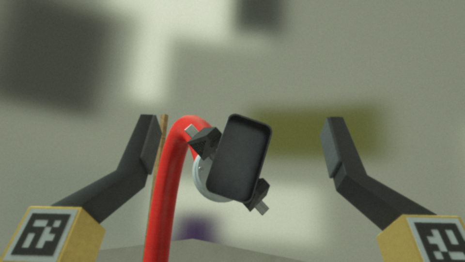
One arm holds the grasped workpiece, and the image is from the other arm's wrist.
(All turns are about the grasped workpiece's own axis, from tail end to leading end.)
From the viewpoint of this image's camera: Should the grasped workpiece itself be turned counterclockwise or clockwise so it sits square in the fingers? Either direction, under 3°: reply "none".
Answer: clockwise
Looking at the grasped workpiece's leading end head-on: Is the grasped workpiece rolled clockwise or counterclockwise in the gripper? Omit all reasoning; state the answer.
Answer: counterclockwise
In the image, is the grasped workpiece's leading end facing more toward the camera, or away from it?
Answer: toward
